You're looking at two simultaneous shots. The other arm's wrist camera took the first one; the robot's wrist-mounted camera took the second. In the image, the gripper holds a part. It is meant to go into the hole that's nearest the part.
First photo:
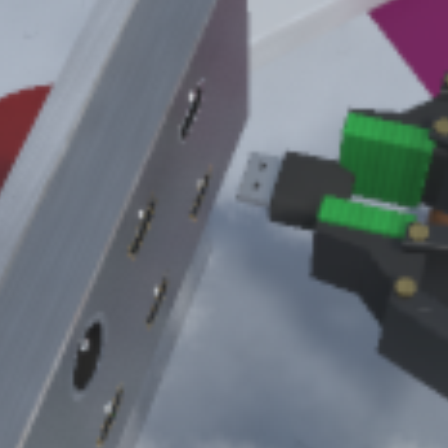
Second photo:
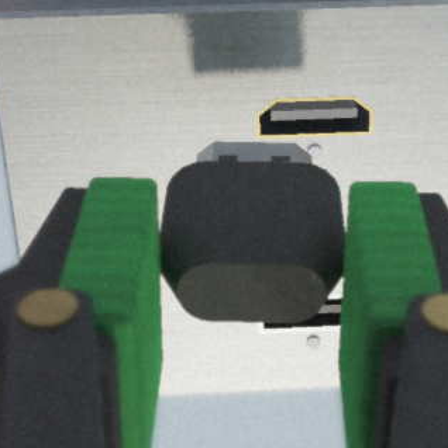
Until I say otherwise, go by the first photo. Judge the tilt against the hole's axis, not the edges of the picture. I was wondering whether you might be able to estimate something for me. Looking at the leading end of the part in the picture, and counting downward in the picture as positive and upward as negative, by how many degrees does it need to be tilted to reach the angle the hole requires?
-2°

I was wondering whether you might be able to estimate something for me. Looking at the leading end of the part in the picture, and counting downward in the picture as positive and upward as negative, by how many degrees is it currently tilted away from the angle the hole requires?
+2°

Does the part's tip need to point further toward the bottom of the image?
No

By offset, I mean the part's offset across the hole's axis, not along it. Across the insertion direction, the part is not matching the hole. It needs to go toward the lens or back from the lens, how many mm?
Toward the lens, 4.1 mm.

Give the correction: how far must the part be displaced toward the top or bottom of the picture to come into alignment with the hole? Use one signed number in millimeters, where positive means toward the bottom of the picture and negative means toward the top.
+7.1 mm

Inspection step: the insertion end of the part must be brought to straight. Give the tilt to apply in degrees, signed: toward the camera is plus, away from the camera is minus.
-2°

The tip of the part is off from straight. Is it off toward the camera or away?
toward

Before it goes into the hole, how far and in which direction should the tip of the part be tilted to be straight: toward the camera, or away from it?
2° away from the camera
